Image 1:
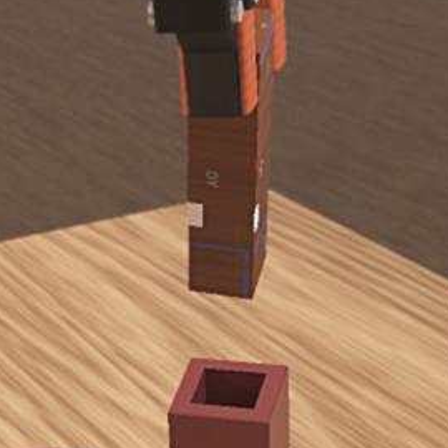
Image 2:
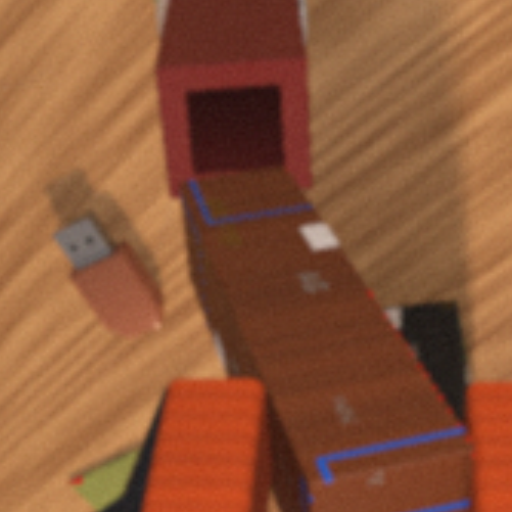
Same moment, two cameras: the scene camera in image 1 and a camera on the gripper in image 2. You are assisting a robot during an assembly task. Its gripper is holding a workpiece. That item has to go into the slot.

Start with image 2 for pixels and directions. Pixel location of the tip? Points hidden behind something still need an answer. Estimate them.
(236, 222)

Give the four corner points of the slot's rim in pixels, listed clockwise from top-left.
(184, 91), (280, 83), (285, 168), (193, 175)

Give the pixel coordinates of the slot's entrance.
(236, 130)

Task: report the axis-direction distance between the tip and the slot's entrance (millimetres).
34.8 mm

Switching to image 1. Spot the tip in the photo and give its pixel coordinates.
(227, 274)

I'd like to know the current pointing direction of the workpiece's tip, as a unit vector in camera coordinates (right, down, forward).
[0.11, 0.67, 0.74]

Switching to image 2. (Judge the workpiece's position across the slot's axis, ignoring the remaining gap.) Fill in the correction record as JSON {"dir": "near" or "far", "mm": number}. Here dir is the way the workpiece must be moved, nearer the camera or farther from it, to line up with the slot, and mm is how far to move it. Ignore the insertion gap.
{"dir": "far", "mm": 0.8}

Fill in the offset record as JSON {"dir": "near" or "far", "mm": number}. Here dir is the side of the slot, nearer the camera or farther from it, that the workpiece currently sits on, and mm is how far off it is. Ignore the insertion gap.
{"dir": "near", "mm": 0.8}

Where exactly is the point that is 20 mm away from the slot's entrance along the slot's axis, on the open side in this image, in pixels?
(236, 181)

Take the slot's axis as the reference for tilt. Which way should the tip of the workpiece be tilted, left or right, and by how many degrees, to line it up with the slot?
Right, 11 degrees

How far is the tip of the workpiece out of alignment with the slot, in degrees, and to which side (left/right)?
11 degrees, left

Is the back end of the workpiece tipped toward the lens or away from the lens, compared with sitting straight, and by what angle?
Toward the lens, 6°

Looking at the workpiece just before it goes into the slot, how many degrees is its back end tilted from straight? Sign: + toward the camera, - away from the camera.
+6°

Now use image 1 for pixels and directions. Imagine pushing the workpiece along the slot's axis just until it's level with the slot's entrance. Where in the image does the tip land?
(231, 388)

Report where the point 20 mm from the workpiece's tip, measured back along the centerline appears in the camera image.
(228, 213)

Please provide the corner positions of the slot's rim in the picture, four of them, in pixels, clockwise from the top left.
(204, 367), (266, 373), (254, 409), (189, 403)

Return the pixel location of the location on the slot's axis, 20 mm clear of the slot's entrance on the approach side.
(226, 323)

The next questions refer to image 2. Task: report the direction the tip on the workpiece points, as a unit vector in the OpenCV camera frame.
[-0.32, -0.58, 0.75]

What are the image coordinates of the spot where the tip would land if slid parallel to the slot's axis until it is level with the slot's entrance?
(235, 126)

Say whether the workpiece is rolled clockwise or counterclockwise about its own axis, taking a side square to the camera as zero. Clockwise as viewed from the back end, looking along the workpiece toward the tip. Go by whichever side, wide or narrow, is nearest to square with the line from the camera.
Clockwise

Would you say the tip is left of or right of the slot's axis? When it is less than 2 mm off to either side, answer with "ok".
ok

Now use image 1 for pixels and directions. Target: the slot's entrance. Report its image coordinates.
(228, 388)
